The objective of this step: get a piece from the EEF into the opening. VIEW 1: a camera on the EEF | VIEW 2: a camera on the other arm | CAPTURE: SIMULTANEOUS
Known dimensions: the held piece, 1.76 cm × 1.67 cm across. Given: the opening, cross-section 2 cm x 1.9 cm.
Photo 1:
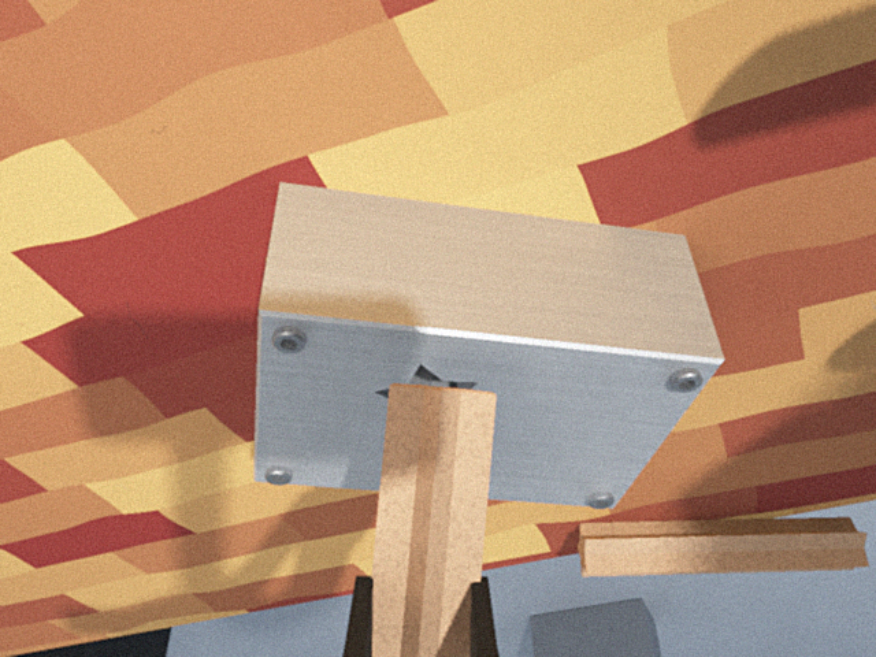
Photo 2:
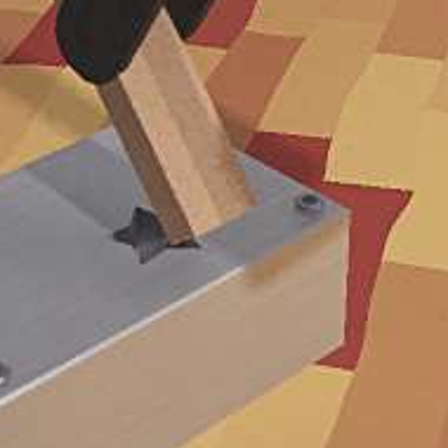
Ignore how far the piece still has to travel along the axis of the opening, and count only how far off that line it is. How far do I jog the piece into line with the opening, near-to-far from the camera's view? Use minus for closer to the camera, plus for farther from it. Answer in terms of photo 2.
+12.7 mm

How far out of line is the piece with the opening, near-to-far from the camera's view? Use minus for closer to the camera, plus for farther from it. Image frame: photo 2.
-12.7 mm

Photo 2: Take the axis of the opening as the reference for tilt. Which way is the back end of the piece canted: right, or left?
It's canted left.

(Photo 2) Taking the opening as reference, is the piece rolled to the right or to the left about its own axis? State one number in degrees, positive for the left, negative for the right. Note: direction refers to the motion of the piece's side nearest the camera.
7

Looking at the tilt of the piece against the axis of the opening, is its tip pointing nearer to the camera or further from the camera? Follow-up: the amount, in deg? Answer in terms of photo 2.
30° nearer

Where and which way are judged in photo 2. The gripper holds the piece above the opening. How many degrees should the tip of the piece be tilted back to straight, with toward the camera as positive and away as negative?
-30°
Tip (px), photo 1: x=443, y=387
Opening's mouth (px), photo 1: x=428, y=397
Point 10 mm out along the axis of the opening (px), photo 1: x=429, y=441
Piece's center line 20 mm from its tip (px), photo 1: x=432, y=508
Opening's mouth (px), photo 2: x=155, y=233
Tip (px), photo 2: x=217, y=224
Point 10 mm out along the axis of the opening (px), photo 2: x=152, y=188
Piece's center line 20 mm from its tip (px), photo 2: x=168, y=121
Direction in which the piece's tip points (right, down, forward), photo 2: [0.43, 0.90, 0.09]
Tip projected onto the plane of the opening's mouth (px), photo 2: x=218, y=270
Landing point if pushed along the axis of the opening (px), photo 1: x=442, y=341
